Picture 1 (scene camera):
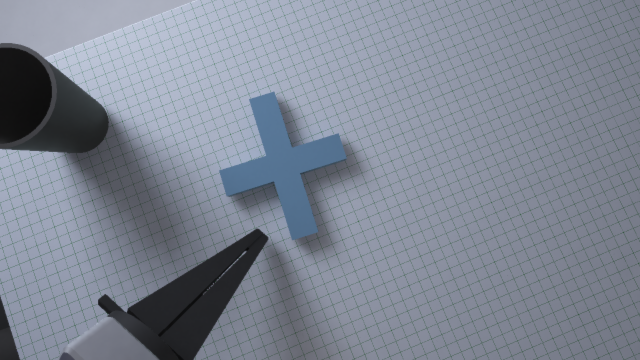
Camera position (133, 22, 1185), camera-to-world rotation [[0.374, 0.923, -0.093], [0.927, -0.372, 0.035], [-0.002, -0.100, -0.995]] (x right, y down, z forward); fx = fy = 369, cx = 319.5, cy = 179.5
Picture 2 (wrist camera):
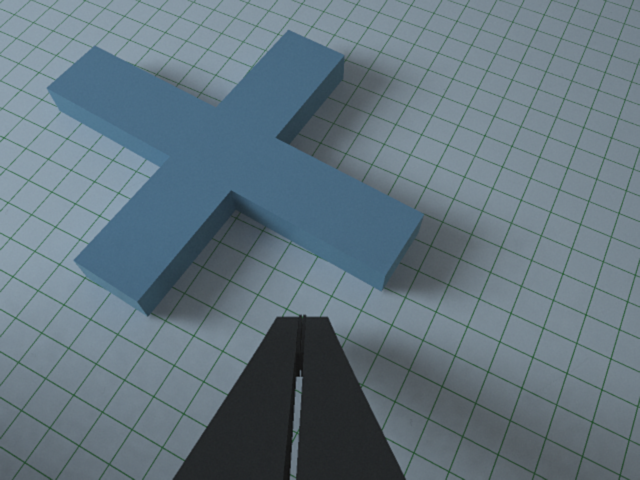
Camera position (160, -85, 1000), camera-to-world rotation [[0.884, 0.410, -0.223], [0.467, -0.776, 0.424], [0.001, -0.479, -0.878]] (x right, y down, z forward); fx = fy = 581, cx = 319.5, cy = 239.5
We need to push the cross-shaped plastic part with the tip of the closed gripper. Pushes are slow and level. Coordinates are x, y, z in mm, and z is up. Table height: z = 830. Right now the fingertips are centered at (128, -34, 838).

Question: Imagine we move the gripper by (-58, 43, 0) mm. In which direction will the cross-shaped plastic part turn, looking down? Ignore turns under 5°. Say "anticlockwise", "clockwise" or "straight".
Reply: straight
